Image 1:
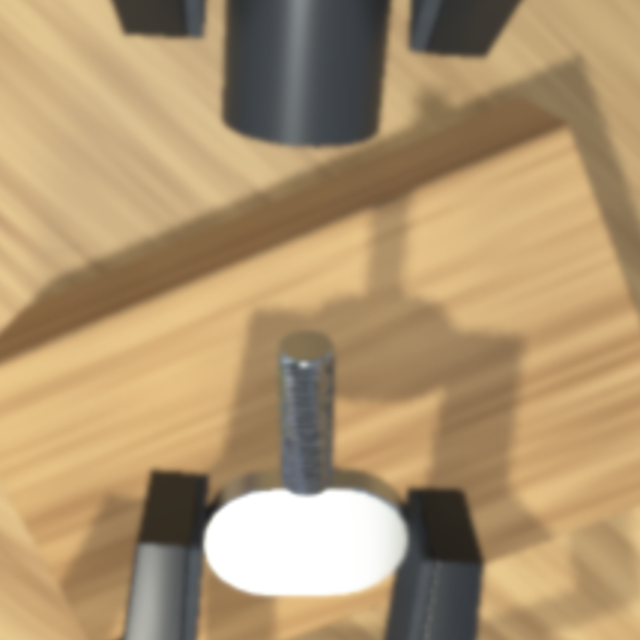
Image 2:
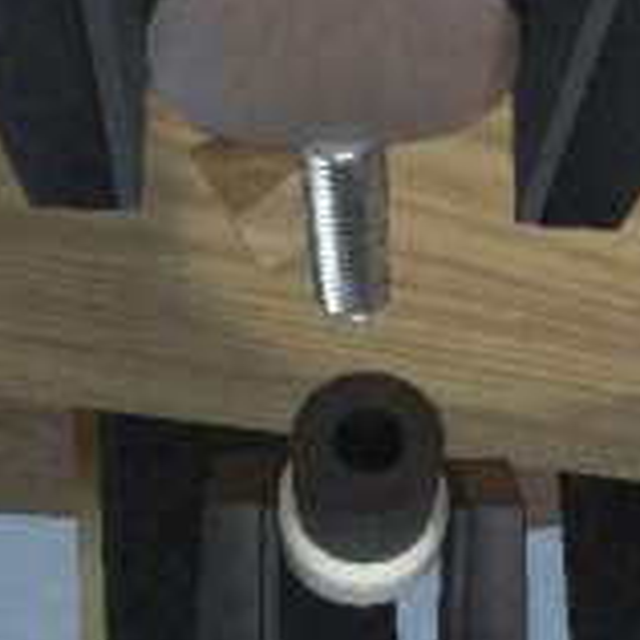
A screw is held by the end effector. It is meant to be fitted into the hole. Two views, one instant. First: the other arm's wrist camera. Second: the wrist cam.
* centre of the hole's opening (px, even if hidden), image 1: (301, 122)
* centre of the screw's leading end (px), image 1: (306, 345)
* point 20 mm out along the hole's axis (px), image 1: (288, 319)
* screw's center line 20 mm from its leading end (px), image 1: (306, 492)
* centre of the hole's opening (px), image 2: (368, 441)
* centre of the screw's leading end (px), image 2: (352, 289)
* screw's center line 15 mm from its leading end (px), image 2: (343, 158)
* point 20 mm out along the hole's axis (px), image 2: (377, 340)
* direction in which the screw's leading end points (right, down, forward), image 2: [0.02, 0.40, 0.91]
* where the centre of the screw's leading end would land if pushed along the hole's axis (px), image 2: (346, 418)
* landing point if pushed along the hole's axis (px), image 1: (322, 116)
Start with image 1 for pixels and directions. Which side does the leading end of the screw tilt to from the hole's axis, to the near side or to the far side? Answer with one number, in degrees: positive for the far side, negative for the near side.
-7
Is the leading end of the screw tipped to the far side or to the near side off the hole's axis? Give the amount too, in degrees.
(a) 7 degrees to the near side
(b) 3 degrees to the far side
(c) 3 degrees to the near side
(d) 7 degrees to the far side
a
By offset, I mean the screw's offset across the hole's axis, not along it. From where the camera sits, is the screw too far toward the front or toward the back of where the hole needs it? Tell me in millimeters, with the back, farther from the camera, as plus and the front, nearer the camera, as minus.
+2.3 mm
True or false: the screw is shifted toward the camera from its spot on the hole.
False
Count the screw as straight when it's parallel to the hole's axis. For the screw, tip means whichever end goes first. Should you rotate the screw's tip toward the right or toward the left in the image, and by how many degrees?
Toward the right, 4°
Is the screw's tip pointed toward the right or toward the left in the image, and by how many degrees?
Toward the left, 4°
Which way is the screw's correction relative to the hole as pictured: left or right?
Left
